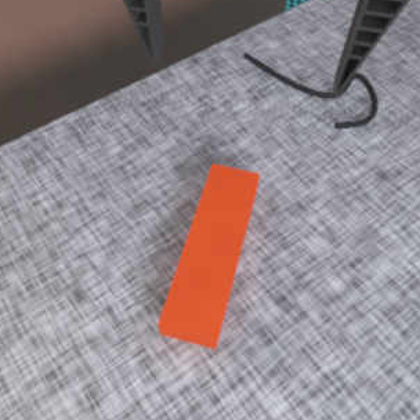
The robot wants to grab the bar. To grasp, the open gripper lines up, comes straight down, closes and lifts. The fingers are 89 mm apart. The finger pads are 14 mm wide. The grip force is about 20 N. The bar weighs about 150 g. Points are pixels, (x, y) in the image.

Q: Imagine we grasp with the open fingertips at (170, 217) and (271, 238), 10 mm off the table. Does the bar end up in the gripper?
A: Yes.
